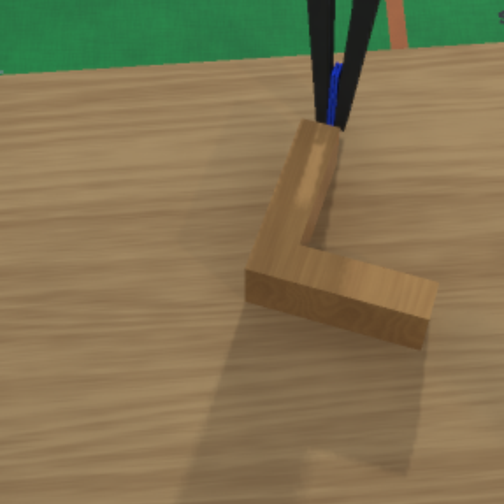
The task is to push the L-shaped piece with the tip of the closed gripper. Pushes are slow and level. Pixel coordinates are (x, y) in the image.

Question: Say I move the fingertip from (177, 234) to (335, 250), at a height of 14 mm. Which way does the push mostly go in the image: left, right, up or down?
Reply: right

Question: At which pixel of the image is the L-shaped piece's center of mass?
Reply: (320, 248)

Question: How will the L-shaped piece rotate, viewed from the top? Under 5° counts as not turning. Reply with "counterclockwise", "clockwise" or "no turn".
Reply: no turn
